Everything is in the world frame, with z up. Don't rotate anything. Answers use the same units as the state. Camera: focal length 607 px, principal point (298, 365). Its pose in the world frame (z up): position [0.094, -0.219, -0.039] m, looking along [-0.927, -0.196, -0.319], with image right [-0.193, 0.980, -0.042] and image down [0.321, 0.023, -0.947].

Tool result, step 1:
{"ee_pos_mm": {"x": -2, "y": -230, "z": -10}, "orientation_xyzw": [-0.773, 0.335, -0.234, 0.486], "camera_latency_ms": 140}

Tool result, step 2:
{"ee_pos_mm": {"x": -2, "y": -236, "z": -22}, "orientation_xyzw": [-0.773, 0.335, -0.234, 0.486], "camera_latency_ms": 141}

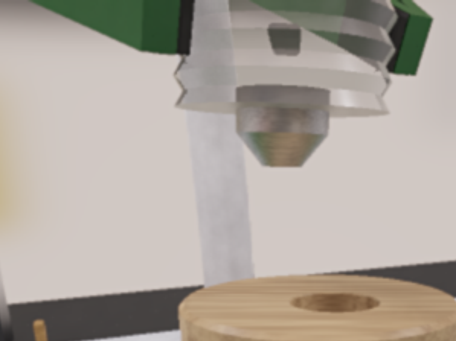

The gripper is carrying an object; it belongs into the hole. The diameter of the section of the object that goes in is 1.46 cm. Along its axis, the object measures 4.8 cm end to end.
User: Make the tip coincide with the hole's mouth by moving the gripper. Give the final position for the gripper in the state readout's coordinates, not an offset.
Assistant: {"x": -6, "y": -229, "z": -45}
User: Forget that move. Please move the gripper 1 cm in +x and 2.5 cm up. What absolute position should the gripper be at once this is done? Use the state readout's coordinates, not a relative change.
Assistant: {"x": 8, "y": -236, "z": 3}
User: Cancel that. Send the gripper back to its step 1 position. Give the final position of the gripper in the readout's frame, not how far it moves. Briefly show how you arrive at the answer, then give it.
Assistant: Now at {"x": -2, "y": -236, "z": -22}
Move by {"x": 0, "y": 6, "z": 12}
x: -2 + 0 = -2
y: -236 + 6 = -230
z: -22 + 12 = -10
Answer: {"x": -2, "y": -230, "z": -10}
